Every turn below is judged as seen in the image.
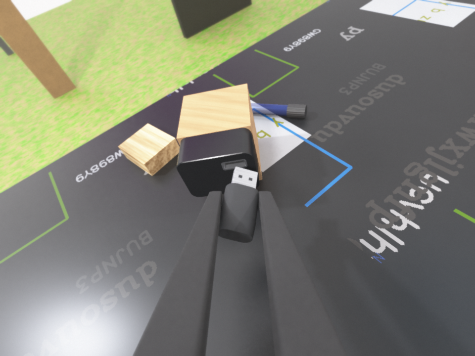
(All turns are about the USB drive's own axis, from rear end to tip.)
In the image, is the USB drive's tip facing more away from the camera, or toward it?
Away

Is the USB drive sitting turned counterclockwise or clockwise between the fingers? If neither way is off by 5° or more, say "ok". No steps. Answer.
Clockwise

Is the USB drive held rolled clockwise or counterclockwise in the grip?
Clockwise
